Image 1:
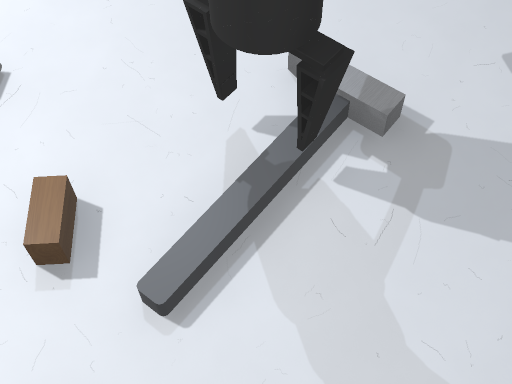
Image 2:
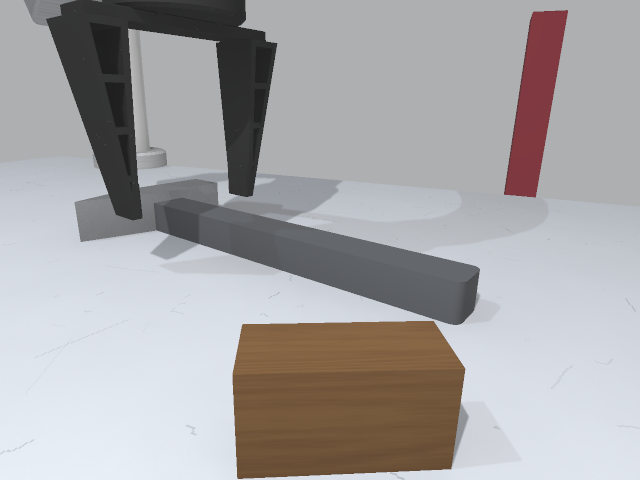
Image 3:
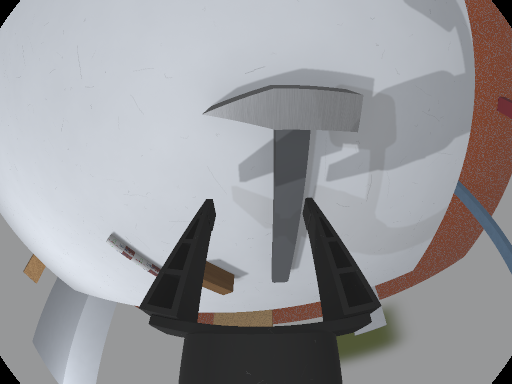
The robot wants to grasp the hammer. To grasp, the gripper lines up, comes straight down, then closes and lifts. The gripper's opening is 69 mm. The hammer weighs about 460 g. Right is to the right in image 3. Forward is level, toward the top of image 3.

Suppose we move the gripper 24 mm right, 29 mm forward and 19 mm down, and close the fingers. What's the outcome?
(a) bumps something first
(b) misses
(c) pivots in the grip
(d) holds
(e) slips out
d

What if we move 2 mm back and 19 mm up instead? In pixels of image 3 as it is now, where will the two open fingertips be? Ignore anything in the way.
(210, 227) and (308, 226)

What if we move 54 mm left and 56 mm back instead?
(172, 246) and (238, 249)

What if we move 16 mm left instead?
(195, 206) and (283, 206)
